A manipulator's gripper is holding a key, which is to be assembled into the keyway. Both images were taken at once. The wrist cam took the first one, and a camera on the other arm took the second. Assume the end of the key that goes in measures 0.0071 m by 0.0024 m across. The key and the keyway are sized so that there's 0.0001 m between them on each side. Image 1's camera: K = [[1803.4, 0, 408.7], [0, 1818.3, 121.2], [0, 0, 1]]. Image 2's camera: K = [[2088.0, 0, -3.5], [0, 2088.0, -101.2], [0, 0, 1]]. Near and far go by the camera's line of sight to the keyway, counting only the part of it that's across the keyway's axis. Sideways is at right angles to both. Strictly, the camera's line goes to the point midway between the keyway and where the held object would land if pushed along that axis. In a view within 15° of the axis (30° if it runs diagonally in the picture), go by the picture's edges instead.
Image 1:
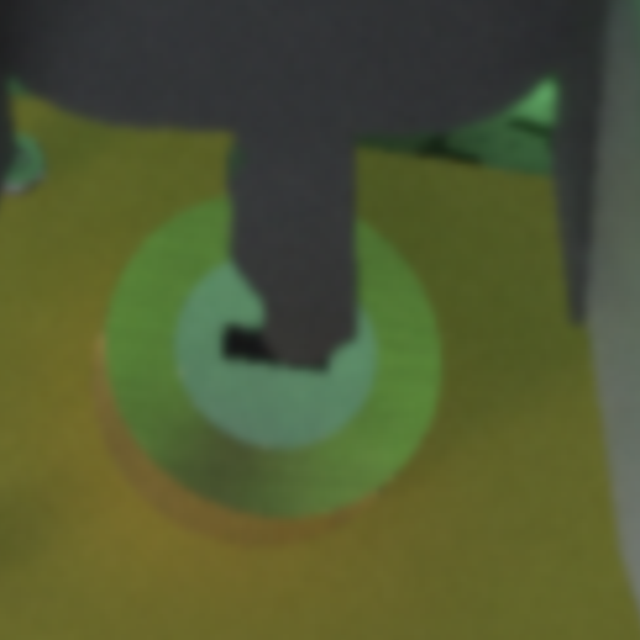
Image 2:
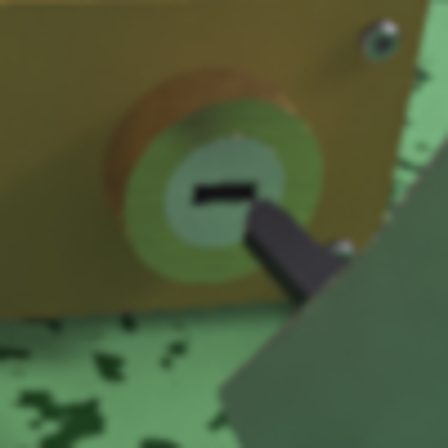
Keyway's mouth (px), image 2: (224, 192)
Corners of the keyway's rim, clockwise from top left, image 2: (193, 183), (259, 180), (255, 202), (190, 205)
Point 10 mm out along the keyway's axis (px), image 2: (262, 245)
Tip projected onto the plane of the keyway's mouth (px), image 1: (275, 388)
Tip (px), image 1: (300, 346)
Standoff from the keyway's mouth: 8 mm
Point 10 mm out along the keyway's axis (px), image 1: (309, 289)
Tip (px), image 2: (255, 209)
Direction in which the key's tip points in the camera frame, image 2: [-0.48, -0.52, 0.70]
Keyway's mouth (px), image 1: (276, 348)
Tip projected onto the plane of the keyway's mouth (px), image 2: (227, 170)
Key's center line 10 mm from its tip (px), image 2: (314, 274)
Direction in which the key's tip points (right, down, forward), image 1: [-0.01, 0.61, 0.79]

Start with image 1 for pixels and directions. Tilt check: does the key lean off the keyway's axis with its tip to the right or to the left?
Right

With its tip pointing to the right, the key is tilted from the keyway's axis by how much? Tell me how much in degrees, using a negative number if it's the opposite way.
+17.0
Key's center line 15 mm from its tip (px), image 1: (289, 202)

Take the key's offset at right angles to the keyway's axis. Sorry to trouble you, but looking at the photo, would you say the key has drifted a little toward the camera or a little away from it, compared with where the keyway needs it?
toward

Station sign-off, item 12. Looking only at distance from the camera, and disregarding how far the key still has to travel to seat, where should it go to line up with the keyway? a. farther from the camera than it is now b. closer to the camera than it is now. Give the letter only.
a

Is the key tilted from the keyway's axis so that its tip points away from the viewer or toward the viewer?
Toward

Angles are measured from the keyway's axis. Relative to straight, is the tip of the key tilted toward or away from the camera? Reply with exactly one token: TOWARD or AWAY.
TOWARD
